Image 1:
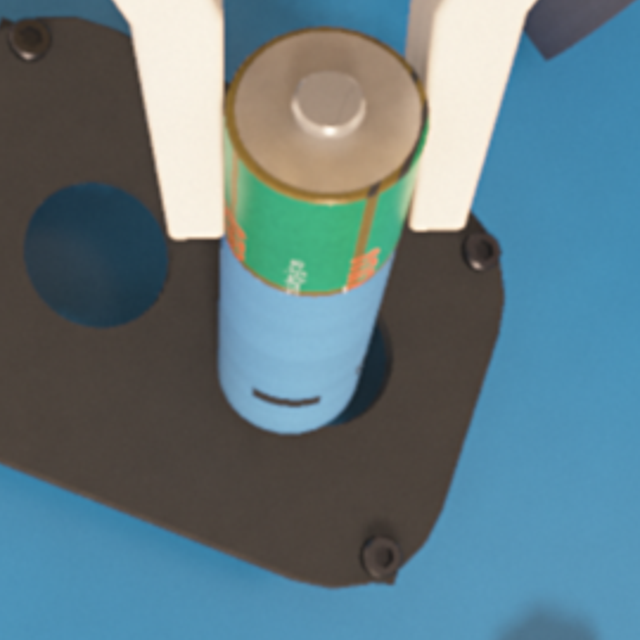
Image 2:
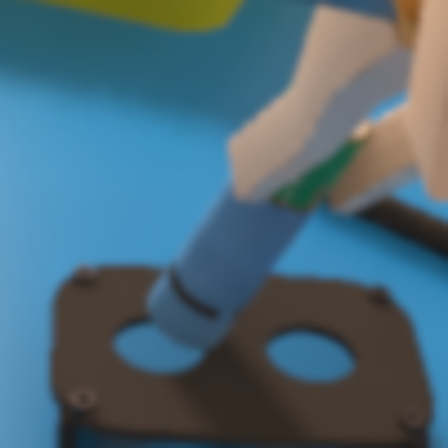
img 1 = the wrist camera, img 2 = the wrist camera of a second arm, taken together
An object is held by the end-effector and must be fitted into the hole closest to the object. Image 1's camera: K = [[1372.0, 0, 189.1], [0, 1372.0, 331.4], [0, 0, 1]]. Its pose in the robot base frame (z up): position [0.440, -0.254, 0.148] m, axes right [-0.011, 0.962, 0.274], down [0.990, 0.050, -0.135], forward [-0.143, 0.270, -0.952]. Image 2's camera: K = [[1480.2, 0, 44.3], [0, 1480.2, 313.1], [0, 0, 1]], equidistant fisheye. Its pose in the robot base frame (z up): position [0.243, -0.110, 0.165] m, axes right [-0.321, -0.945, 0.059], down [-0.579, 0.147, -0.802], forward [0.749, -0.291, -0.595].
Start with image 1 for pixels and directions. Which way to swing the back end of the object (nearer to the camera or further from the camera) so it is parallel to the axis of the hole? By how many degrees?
further, 11°
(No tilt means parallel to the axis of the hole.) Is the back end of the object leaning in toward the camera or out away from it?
toward
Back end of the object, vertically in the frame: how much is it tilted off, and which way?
19°, up
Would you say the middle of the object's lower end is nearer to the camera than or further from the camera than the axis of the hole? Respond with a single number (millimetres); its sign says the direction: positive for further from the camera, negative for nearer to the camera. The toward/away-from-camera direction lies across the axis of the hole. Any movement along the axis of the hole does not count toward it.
-5.6
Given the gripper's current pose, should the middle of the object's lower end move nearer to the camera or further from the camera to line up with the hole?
further
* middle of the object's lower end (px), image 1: (287, 367)
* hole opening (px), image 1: (325, 352)
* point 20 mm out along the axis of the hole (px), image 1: (406, 326)
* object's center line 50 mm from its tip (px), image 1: (327, 109)
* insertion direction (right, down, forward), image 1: [-0.27, 0.13, 0.95]
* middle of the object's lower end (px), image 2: (184, 319)
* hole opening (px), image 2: (159, 343)
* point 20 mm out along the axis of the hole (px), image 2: (172, 245)
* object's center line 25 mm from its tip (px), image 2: (254, 219)
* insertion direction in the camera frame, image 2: [-0.06, 0.80, 0.59]
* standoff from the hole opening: 2.5 mm
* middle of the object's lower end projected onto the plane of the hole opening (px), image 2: (182, 330)
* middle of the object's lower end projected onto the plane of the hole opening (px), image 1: (279, 370)
